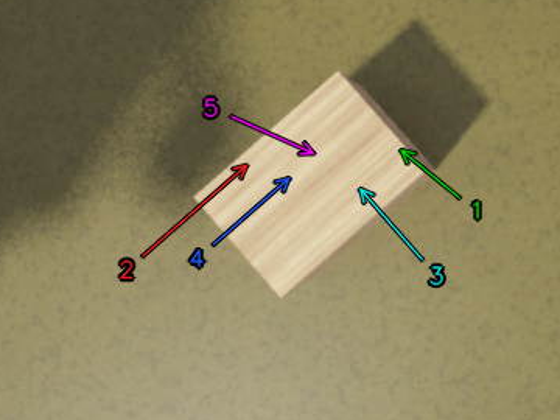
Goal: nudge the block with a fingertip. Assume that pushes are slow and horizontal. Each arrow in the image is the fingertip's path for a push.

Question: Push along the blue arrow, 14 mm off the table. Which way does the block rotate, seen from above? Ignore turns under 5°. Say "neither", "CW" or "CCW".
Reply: CW
